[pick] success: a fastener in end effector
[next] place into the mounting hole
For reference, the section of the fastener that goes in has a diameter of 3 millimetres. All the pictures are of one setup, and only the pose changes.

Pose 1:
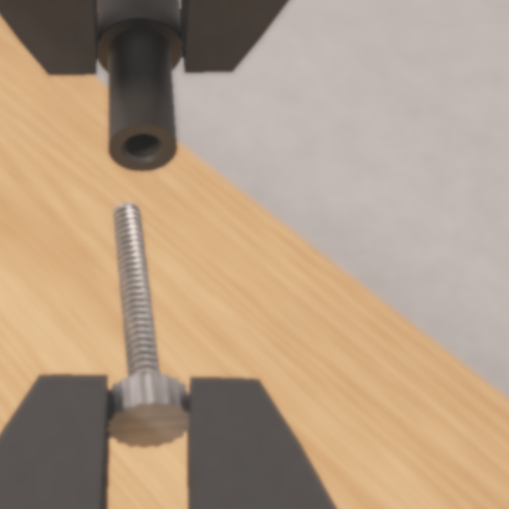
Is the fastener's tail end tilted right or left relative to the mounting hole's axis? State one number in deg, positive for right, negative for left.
4
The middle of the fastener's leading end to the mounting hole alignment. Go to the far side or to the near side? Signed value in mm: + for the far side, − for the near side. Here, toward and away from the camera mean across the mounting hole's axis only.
0.8
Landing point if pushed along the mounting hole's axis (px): [125, 143]

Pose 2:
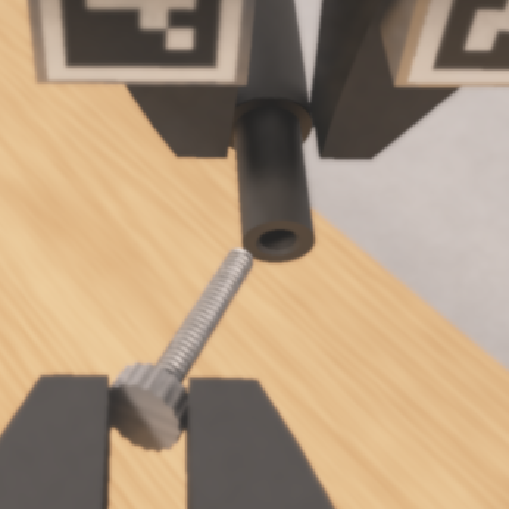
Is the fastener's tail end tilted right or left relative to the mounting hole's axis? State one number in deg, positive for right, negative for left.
-22
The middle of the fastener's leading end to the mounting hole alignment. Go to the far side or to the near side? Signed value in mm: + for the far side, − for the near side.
0.7
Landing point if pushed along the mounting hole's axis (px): [239, 241]

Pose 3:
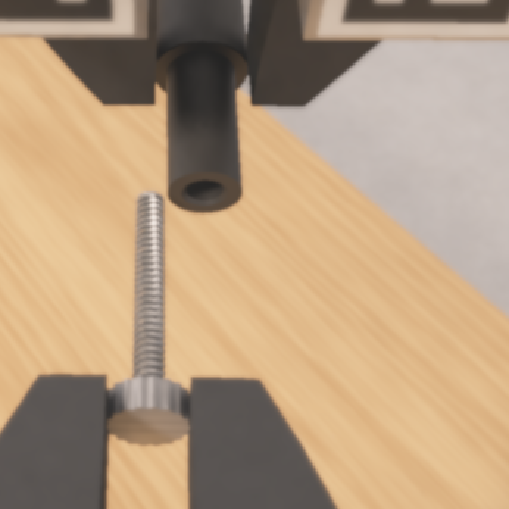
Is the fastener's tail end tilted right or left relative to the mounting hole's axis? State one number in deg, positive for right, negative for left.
0
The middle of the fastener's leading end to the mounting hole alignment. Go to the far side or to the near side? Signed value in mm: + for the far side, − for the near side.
0.4
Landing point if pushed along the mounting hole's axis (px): [150, 191]
